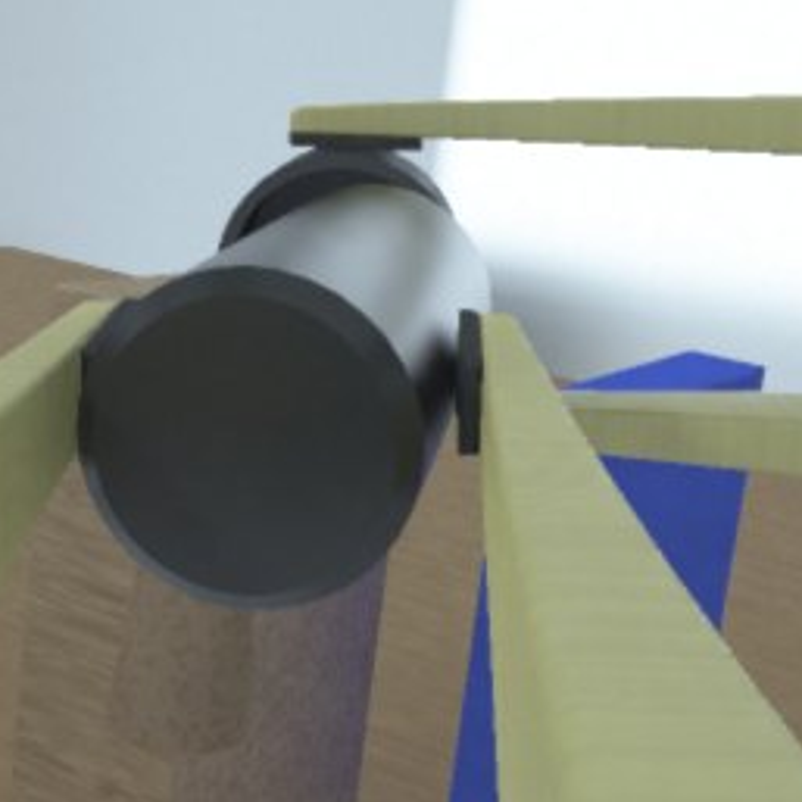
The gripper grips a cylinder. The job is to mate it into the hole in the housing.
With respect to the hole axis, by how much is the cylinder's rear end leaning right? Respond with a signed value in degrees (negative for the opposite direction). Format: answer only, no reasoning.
-7

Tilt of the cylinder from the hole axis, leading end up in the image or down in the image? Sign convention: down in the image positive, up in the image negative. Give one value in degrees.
-1

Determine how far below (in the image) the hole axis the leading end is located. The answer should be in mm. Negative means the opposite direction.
1
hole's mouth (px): (339, 279)
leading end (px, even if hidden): (376, 298)
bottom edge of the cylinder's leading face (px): (377, 395)
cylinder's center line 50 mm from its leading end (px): (290, 394)
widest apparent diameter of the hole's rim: 221 px
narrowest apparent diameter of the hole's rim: 216 px
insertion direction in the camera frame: [0.01, -0.18, 0.98]
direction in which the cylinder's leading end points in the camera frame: [0.12, -0.19, 0.97]

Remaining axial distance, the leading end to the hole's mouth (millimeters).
Hard to tell when looking along the axis: roughly 7 to 28 mm. A look from the side would settle it.
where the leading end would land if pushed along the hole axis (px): (379, 283)
